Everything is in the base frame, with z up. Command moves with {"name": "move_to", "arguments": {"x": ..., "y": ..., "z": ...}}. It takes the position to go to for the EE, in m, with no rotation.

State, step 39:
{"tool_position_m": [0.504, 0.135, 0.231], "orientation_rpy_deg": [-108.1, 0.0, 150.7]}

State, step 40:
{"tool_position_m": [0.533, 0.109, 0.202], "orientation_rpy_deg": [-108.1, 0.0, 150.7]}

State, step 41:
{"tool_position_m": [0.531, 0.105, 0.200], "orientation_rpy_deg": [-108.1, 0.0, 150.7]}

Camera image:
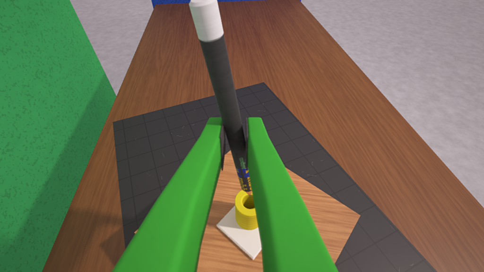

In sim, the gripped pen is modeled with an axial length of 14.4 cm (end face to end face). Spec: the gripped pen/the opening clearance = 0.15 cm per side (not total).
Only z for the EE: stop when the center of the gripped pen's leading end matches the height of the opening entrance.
{"name": "move_to", "arguments": {"x": 0.531, "y": 0.105, "z": 0.187}}
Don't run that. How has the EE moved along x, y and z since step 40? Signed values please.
[-0.002, -0.004, -0.002]
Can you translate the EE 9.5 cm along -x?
{"name": "move_to", "arguments": {"x": 0.436, "y": 0.105, "z": 0.200}}
